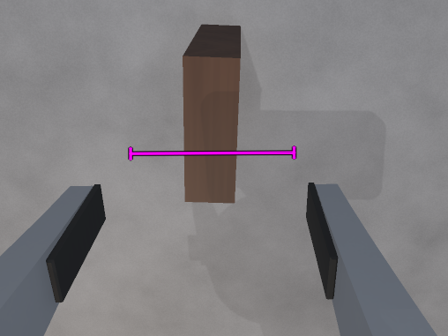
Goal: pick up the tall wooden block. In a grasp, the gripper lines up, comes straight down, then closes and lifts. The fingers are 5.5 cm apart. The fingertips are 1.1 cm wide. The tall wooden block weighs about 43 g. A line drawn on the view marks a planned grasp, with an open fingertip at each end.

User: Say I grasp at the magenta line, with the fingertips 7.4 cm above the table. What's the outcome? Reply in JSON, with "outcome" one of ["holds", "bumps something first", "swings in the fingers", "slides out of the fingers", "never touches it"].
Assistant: {"outcome": "never touches it"}
